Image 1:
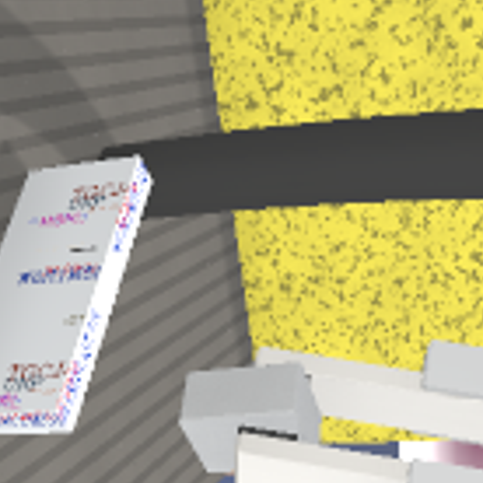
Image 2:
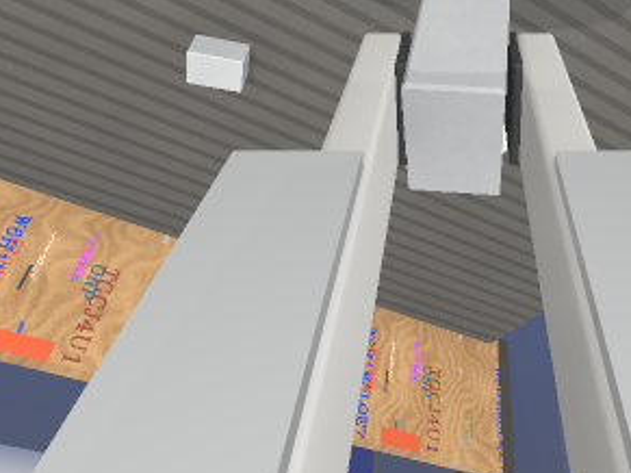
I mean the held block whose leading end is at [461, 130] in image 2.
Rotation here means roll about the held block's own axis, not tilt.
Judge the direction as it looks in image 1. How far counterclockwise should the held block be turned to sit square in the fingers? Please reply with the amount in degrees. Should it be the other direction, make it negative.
-5
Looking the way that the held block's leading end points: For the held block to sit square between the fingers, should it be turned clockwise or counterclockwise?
Counterclockwise
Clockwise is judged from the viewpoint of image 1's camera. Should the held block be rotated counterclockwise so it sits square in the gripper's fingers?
No
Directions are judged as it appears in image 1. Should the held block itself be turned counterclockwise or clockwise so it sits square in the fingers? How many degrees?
Clockwise, 5°
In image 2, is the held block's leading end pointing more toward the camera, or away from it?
Away
